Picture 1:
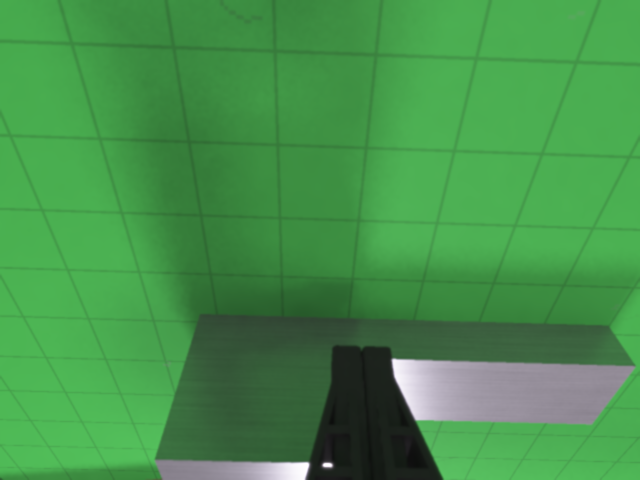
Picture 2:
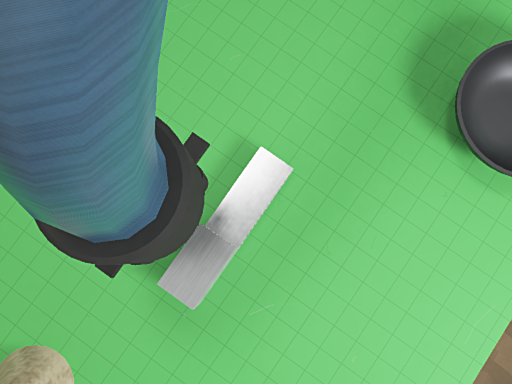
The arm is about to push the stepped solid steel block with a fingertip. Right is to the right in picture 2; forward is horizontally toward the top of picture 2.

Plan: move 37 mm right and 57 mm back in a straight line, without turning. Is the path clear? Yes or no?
No
